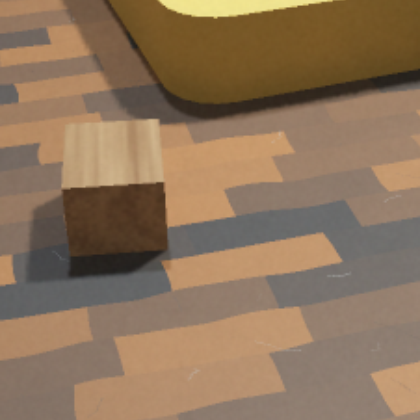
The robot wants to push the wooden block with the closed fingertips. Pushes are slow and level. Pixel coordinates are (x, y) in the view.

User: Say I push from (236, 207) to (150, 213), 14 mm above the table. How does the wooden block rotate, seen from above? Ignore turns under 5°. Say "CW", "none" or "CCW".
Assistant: CW
